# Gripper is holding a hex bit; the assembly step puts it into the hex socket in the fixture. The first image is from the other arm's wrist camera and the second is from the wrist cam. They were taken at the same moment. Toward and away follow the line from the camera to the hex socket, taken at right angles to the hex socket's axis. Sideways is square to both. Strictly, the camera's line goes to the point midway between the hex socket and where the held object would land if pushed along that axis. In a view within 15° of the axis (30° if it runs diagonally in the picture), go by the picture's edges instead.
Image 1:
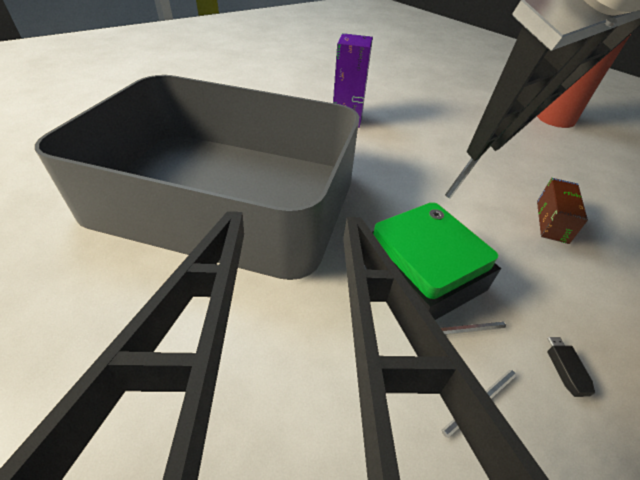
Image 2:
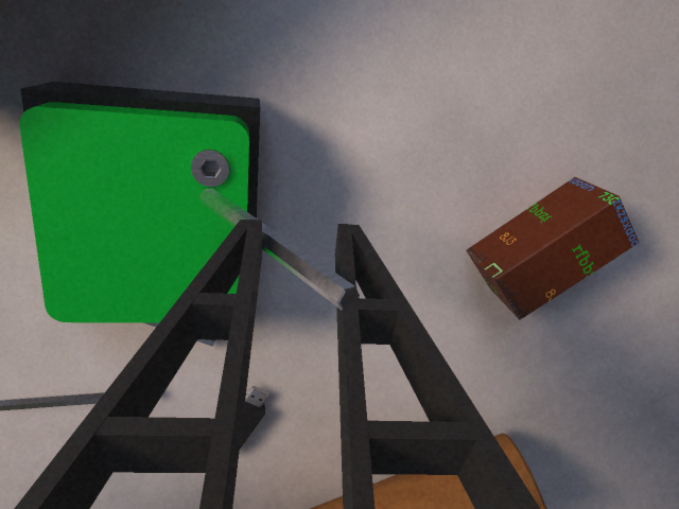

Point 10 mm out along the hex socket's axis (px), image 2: (206, 178)
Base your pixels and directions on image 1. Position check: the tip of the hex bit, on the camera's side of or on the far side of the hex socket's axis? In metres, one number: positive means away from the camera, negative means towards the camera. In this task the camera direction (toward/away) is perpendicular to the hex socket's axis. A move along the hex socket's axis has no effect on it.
-0.001
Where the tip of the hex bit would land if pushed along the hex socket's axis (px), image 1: (440, 215)
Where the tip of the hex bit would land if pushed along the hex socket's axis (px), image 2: (213, 178)
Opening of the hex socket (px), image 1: (436, 213)
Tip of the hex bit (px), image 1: (447, 196)
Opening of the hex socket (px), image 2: (210, 168)
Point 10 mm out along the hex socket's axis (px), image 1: (440, 202)
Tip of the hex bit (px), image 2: (207, 196)
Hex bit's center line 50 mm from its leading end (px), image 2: (322, 279)
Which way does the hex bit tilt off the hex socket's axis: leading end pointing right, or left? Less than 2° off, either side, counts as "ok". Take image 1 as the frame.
Left
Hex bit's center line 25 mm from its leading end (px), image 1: (471, 163)
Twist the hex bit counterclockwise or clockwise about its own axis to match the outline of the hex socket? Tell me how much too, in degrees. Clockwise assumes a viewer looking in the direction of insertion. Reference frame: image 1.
Clockwise, 1°
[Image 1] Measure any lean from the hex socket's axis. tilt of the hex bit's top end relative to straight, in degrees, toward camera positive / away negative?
-22°
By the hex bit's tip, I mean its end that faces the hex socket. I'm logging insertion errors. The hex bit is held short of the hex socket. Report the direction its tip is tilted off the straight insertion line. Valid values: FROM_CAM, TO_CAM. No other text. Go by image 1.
TO_CAM
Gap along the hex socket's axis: 0.017 m
